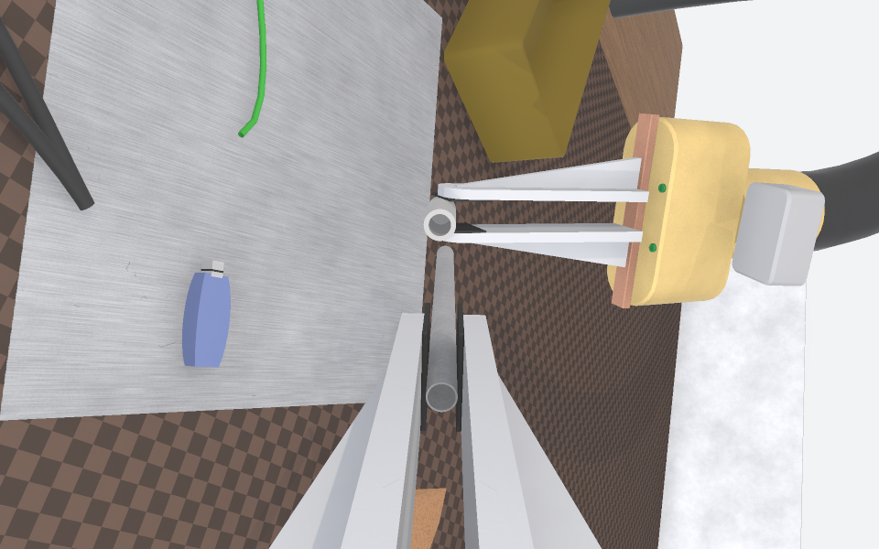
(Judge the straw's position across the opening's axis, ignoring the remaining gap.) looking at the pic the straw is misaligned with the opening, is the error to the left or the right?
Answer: to the right

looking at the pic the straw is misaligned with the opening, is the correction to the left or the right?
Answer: to the left

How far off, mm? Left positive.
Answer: -3 mm

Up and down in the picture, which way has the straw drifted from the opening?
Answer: Down

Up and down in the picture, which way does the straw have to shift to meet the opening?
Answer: Up

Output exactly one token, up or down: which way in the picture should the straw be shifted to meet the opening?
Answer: up
